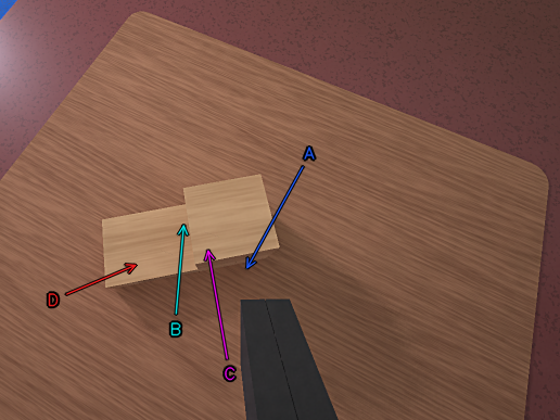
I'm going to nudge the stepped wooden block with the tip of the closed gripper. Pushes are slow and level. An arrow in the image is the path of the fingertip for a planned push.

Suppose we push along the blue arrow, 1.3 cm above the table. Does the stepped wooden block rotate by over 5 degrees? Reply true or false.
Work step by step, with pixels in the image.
The push goes from [302, 166] to [247, 267].
In the image, it goes mostly down.
The center of mass is at [203, 232].
The push's line passes right of the center of mass.
Pushing down, right of the center of mass, turns it clockwise.
Answer: true
